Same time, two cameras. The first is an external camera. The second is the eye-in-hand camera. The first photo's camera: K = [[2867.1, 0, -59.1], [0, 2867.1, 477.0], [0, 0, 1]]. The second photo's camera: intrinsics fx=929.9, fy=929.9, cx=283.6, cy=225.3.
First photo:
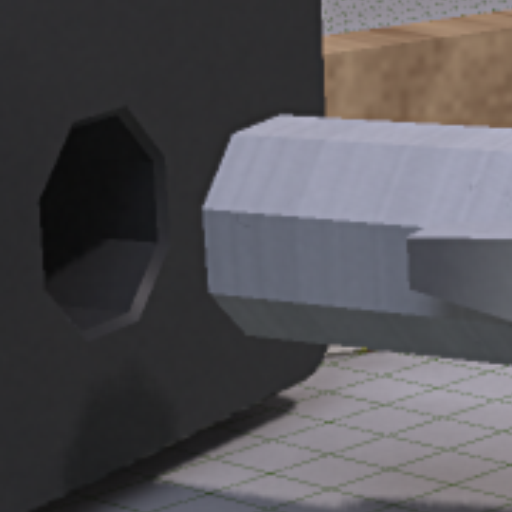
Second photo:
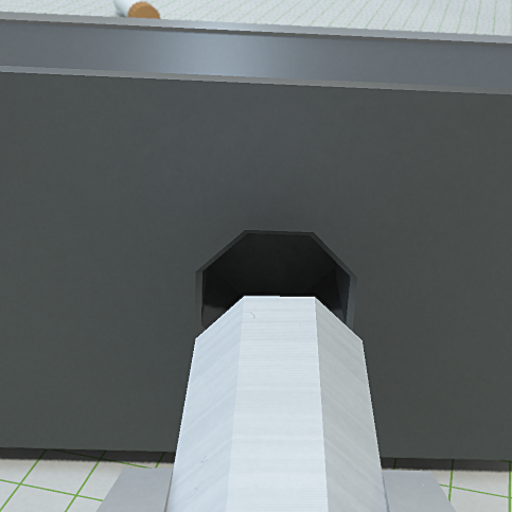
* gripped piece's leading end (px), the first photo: (263, 225)
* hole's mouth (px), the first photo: (106, 223)
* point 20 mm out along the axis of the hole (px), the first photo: (296, 238)
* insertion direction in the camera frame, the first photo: [-0.79, -0.12, 0.60]
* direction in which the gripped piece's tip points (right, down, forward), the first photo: [-0.77, -0.13, 0.62]
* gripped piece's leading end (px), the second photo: (278, 369)
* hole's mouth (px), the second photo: (275, 304)
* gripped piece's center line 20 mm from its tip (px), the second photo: (277, 490)
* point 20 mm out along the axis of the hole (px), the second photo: (279, 393)
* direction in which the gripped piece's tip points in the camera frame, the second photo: [0.00, -0.40, 0.92]
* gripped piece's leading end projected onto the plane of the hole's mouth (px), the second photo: (275, 297)
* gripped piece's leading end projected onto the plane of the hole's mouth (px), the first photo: (105, 213)
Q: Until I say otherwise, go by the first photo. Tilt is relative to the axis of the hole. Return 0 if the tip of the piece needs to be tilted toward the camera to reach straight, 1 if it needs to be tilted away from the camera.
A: 0
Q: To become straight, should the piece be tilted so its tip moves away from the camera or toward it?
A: It should be tilted so its tip moves toward the camera.
